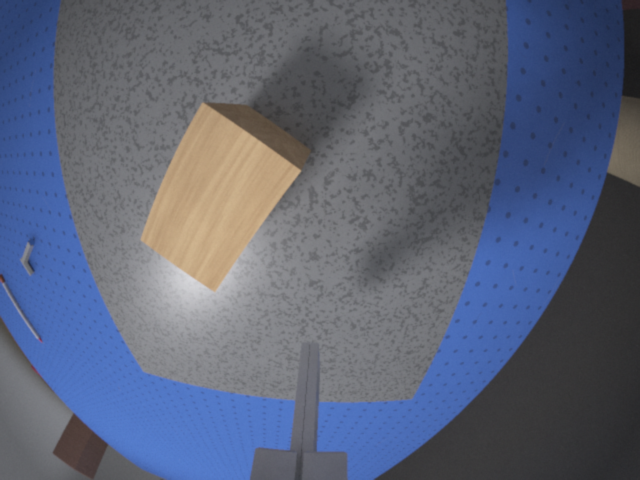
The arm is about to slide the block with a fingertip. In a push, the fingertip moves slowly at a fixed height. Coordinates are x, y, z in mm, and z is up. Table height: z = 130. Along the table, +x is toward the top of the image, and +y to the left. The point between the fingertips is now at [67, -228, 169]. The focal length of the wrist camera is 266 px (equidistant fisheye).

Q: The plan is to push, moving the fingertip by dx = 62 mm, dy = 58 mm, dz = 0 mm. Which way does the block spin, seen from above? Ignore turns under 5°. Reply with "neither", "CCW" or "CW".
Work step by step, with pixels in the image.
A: The push goes from [311, 355] to [164, 238].
In the image, it goes mostly left.
The center of mass is at [228, 189]. Projected to the push's height, it's at [212, 203].
The push's line passes below the center of mass.
Pushing left, below the center of mass, turns it clockwise.
Answer: CW
